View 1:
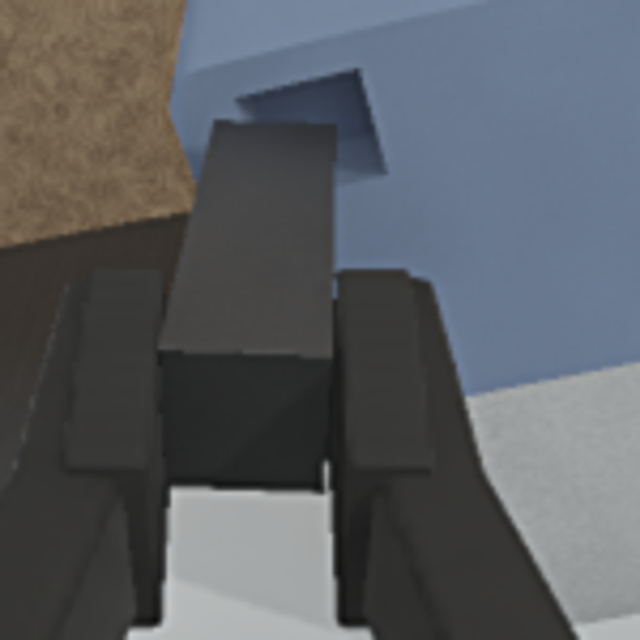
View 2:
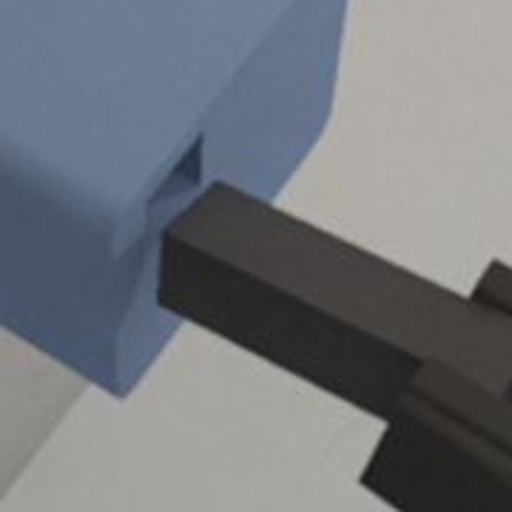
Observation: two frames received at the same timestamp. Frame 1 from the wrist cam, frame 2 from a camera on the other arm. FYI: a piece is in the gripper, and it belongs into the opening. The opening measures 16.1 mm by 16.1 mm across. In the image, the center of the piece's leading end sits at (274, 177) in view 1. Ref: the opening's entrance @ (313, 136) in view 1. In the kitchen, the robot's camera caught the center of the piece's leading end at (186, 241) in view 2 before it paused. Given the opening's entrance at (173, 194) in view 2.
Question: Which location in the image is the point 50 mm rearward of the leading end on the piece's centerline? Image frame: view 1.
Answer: (248, 393)
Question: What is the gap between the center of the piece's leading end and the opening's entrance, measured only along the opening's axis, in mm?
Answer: 6 mm
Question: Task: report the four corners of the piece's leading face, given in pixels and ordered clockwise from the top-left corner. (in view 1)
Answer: (213, 119), (336, 123), (332, 233), (214, 229)
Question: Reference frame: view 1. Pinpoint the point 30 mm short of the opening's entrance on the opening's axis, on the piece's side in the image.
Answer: (316, 270)
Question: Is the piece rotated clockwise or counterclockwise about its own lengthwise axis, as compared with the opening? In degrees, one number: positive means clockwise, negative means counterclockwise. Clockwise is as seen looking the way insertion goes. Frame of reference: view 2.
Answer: 16.3
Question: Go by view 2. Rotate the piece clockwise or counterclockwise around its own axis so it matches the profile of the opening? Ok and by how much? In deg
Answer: counterclockwise, 16.3°
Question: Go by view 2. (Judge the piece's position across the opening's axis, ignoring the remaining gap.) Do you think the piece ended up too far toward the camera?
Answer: Yes
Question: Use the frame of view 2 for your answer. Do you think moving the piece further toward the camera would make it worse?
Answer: Yes
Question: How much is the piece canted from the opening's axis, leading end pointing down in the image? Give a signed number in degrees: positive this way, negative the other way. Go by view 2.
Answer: 3.4
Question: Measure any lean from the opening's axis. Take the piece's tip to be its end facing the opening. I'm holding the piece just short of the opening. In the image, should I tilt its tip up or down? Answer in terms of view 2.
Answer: Up
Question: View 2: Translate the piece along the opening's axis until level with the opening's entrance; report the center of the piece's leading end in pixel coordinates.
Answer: (154, 223)
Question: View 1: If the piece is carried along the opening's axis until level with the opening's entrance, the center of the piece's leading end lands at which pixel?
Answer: (274, 154)
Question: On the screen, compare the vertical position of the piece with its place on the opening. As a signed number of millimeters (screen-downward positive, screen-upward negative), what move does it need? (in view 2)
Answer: -5 mm
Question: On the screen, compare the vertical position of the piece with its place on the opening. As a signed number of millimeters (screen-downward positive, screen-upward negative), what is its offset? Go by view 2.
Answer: +5 mm
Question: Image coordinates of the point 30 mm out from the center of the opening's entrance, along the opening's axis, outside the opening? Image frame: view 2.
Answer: (340, 288)
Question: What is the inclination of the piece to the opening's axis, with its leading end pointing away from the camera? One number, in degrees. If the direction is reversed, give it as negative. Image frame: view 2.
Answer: 6.8
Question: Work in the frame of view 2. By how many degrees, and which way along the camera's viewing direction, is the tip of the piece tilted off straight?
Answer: 6.8° away from the camera
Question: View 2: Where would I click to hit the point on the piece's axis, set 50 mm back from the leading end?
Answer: (480, 386)
